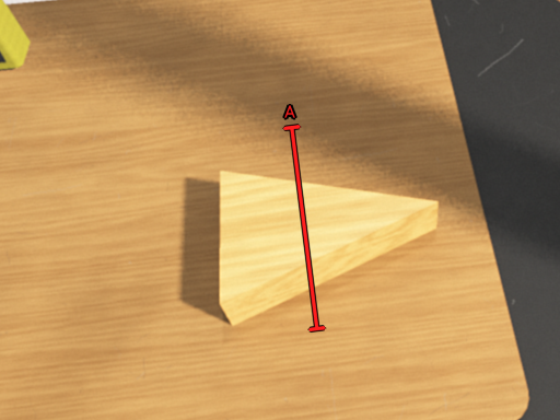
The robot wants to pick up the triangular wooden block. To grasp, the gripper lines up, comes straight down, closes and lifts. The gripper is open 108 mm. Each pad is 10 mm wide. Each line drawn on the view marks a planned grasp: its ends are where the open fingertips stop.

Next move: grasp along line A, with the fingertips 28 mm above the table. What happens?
The fingers miss it, and close on air.
